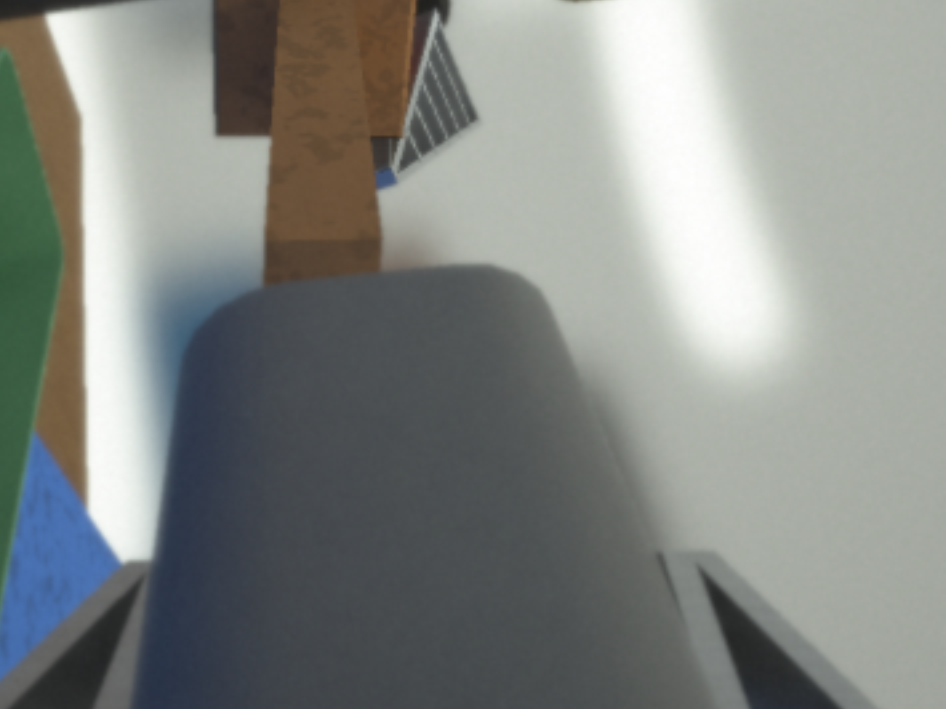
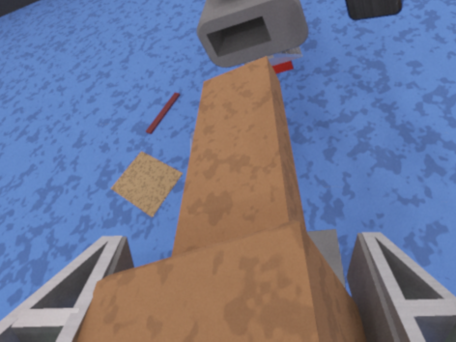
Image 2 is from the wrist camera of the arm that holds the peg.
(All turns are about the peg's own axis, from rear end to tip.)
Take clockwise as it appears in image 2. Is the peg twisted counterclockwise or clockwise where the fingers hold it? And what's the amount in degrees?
26 degrees counterclockwise
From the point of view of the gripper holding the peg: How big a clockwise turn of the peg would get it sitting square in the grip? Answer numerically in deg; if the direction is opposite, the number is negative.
+26
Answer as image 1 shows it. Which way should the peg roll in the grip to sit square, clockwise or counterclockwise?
counterclockwise
